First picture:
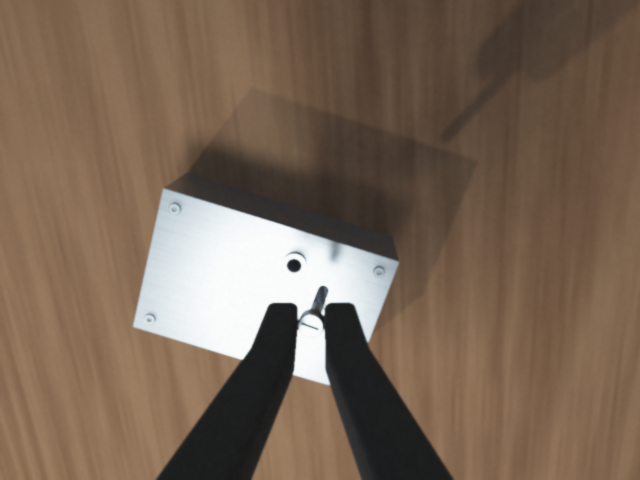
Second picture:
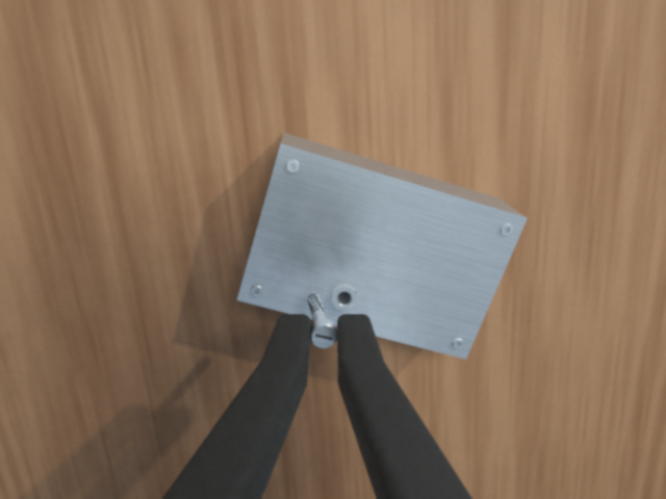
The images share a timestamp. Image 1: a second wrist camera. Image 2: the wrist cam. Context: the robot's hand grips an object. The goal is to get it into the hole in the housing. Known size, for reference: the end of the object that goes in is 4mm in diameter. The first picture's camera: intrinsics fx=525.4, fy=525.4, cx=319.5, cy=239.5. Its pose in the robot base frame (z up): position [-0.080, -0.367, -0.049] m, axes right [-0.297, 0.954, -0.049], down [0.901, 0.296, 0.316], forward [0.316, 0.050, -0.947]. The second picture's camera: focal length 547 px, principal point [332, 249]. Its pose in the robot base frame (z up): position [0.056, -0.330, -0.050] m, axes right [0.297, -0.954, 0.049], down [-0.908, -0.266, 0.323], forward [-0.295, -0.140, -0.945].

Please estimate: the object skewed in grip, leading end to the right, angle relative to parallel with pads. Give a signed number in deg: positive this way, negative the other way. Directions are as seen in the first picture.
9
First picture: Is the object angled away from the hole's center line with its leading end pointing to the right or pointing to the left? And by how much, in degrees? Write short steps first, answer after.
Leading end at [323, 290]
20 mm back along its center line: [313, 317]
If it were straight, that would be at [320, 318]
The difference has a component of 6.8 px to the left
At about 3.42 px/mm, that's 6.8 / 3.42 = 2.0 mm
Its tail end leans asin(2.0 / 20) = 6° that way, so its leading end points to the right
Final answer: right, 6°
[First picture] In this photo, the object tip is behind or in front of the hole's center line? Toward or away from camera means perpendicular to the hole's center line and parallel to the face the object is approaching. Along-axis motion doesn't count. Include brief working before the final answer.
The first picture: leading end at [323, 290], hole at [294, 265]
The second picture: leading end at [313, 298], hole at [344, 298]
Let g be the gap along the axis, d the offset away from the first picture's camera, and s the offset to the right in the first picture
s ≈ 11.1 mm
In the first picture it looks 5.3 mm out along the axis: 0.37 g + 0.92 d - 0.08 s = 5.3
In the second picture it looks -1.8 mm out along the axis: 0.41 g - 0.86 d - 0.3 s = -1.8
Solving: g = 9.7 mm, d = 2.8 mm
Final answer: behind
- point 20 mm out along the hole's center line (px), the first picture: [287, 289]
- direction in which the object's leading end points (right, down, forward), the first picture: [0.15, -0.31, 0.94]
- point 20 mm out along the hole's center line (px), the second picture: [349, 325]
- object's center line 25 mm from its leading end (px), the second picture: [323, 335]
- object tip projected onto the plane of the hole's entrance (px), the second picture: [312, 286]
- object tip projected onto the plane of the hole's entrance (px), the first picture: [324, 279]
